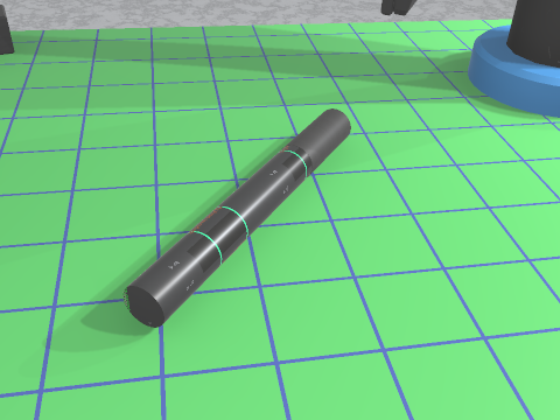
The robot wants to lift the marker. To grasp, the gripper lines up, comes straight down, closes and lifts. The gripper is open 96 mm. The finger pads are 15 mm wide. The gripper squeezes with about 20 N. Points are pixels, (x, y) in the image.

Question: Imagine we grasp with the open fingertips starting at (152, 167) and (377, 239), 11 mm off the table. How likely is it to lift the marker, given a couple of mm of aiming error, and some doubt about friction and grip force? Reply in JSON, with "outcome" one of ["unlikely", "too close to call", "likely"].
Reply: {"outcome": "too close to call"}
